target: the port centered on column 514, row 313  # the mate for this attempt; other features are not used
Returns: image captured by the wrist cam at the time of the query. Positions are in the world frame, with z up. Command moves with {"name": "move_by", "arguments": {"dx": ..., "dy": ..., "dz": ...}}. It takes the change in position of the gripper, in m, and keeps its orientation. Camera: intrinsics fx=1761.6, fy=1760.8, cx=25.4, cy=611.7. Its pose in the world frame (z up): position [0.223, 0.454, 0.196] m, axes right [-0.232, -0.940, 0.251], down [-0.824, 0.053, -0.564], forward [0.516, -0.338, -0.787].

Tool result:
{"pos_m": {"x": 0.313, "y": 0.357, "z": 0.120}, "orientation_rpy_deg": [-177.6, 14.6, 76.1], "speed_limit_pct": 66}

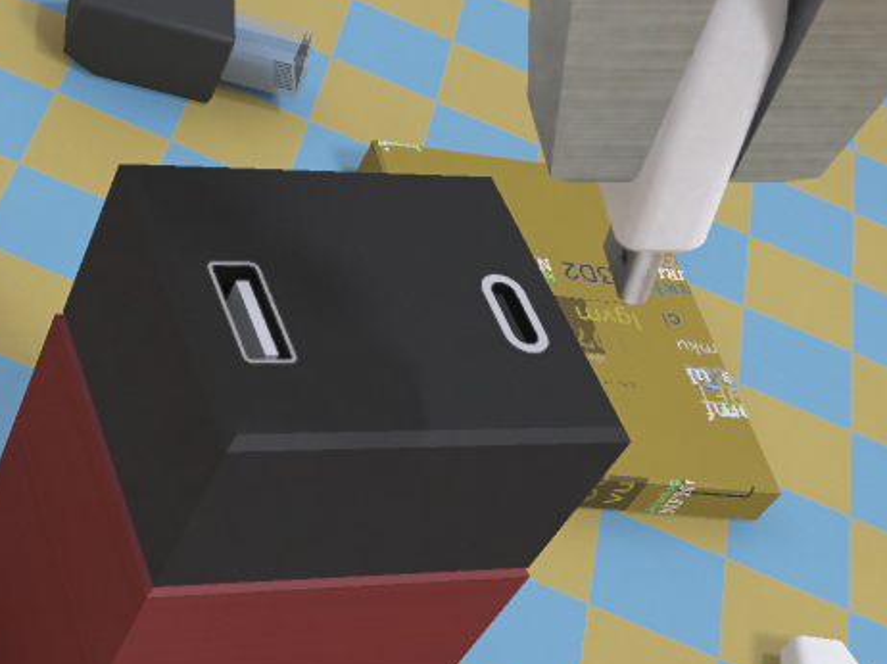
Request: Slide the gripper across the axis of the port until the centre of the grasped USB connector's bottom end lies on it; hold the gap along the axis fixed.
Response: {"name": "move_by", "arguments": {"dx": 0.017, "dy": -0.009, "dz": 0.000}}
